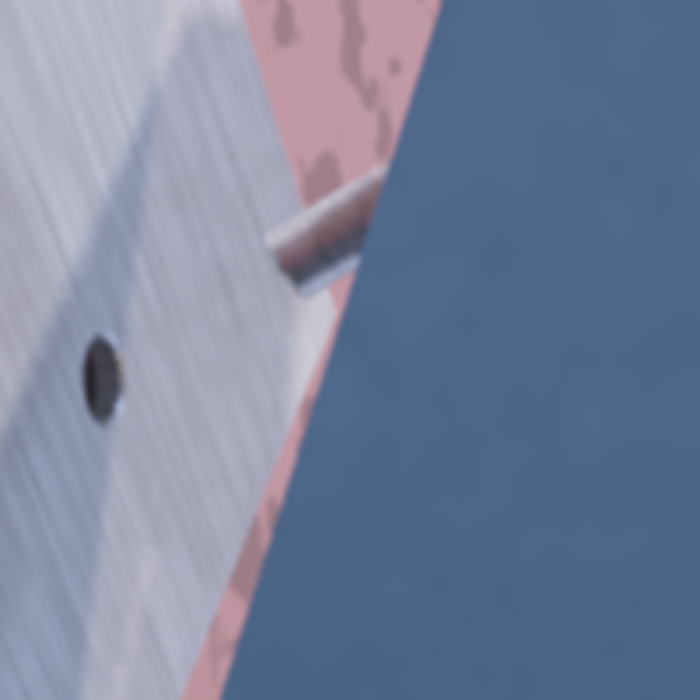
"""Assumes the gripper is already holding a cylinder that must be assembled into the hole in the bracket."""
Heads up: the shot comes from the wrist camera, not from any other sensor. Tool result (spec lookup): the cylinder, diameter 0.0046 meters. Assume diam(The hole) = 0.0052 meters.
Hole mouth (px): (104, 379)
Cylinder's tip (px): (283, 269)
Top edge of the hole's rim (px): (102, 335)
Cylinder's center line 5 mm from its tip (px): (354, 225)
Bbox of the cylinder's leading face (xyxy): [262, 237, 303, 301]
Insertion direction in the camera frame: [-0.98, 0.10, 0.19]
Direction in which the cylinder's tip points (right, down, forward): [-0.85, 0.53, -0.08]
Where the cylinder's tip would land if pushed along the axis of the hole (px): (127, 282)
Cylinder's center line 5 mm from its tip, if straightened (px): (362, 262)

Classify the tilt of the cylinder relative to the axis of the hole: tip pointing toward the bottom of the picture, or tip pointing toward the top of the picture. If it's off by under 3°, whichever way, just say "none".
Down

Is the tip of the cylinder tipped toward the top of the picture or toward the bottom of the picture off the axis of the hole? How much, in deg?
Down, 28°

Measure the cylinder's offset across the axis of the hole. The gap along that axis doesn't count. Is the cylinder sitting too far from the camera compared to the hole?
Yes

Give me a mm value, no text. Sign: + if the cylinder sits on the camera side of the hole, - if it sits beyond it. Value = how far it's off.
-4

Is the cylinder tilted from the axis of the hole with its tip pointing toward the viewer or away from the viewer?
Toward

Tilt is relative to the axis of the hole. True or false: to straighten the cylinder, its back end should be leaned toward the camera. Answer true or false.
true
